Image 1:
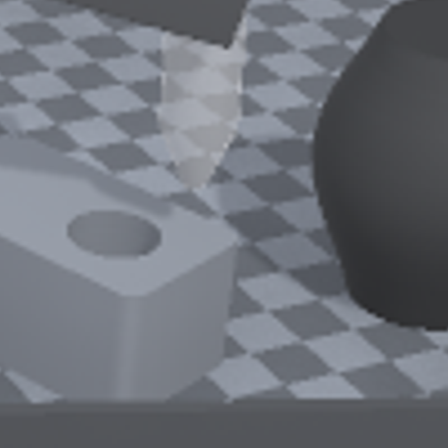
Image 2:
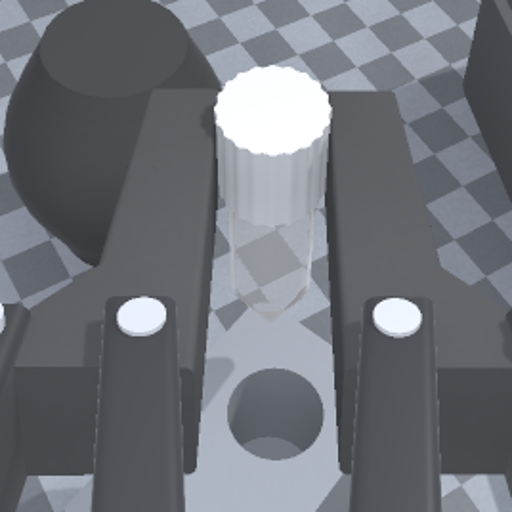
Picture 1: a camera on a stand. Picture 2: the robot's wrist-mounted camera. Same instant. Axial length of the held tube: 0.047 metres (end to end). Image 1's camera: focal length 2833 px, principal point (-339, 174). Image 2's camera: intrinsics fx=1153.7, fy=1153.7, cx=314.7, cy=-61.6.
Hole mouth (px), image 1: (114, 233)
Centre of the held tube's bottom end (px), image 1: (193, 186)
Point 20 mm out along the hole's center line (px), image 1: (127, 115)
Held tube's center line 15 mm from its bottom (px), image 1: (200, 94)
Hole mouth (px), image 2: (275, 412)
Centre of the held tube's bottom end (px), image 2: (270, 313)
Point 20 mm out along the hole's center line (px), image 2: (282, 336)
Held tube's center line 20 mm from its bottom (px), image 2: (271, 236)
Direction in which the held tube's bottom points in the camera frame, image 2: [-0.03, 0.75, 0.66]
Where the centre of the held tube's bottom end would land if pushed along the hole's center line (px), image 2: (267, 345)
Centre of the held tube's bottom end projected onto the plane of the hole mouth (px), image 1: (187, 236)
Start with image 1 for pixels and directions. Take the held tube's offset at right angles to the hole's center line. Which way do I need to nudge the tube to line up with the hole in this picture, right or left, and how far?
Left, 10.8 mm
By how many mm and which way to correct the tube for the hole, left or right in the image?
10.8 mm left
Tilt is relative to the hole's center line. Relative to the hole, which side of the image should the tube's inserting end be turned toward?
Left
